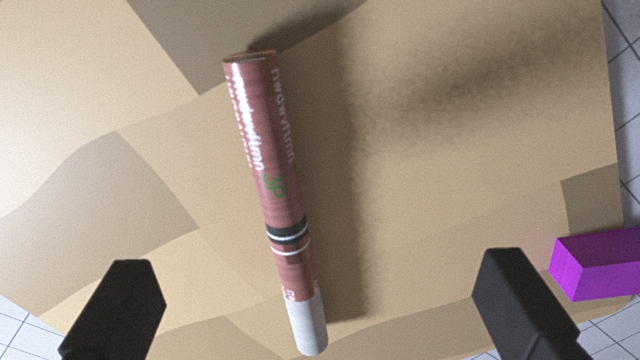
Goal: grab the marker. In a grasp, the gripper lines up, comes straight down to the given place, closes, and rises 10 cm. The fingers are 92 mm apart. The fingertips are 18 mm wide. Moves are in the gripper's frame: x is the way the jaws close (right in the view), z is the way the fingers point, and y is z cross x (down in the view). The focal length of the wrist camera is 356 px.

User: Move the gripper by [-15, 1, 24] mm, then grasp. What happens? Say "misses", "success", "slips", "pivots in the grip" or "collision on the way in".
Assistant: misses
